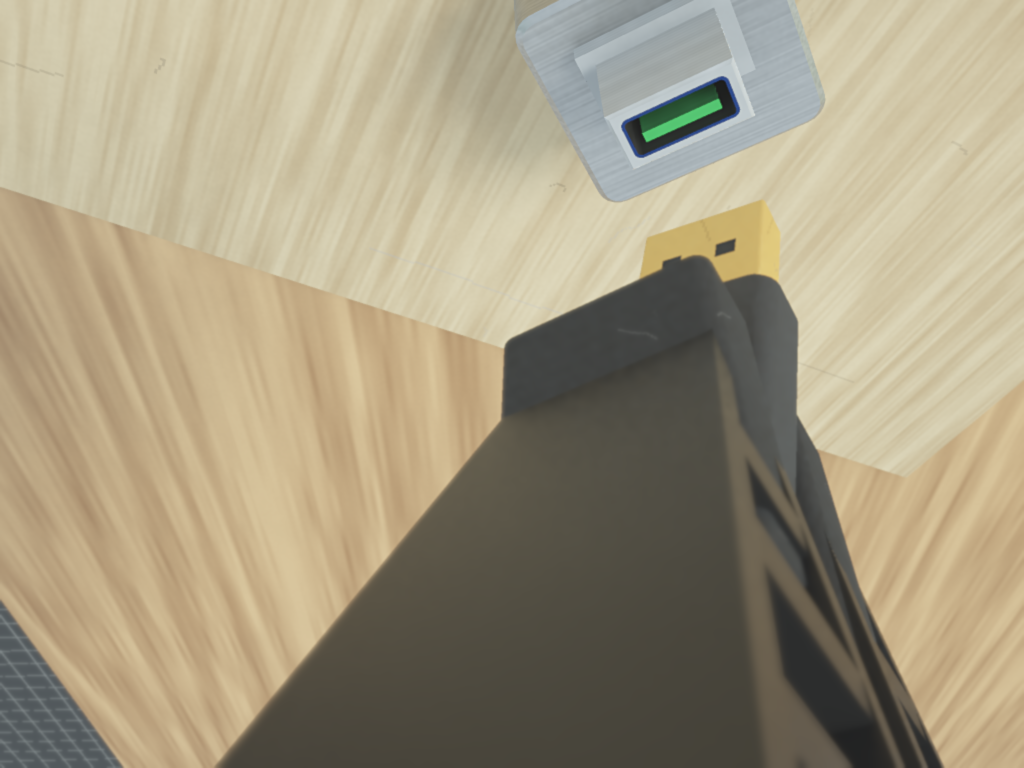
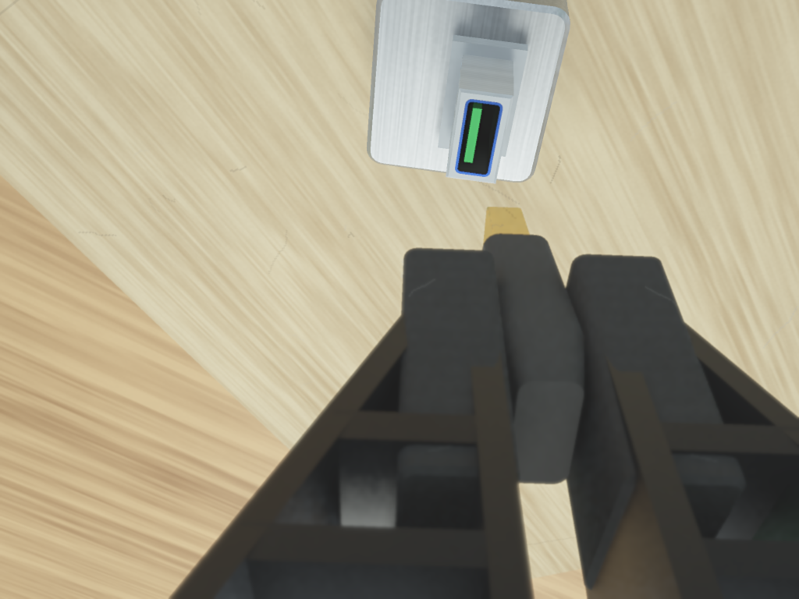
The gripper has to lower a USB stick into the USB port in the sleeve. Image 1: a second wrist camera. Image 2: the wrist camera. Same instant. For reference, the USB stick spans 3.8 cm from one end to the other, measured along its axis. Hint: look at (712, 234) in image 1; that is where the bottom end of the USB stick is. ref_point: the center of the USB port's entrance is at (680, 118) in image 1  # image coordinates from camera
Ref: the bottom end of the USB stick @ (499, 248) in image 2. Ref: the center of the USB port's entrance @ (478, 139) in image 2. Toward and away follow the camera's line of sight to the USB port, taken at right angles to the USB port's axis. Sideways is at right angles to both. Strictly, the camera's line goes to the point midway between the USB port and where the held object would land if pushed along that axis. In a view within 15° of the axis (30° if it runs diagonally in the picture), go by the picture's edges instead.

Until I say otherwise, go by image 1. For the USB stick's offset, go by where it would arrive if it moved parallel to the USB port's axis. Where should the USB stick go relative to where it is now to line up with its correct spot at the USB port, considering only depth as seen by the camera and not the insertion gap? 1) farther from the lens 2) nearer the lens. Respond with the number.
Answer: 1
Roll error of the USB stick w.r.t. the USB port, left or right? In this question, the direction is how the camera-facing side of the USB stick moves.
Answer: Left
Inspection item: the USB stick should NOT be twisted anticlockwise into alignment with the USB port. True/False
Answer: True
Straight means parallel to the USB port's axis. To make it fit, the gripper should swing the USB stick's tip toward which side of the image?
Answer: Left
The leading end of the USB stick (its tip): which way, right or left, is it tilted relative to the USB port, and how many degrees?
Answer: Right, 13°
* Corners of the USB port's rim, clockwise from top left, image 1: (622, 124), (724, 77), (738, 112), (639, 156)
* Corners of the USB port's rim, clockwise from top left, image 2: (468, 101), (500, 105), (487, 175), (456, 171)
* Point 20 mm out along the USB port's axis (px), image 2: (473, 210)
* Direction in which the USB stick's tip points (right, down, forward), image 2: [0.01, -0.49, 0.87]
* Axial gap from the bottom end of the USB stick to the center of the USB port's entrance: 27.1 mm
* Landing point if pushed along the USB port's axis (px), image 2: (500, 145)
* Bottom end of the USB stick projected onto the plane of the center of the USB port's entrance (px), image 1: (673, 90)
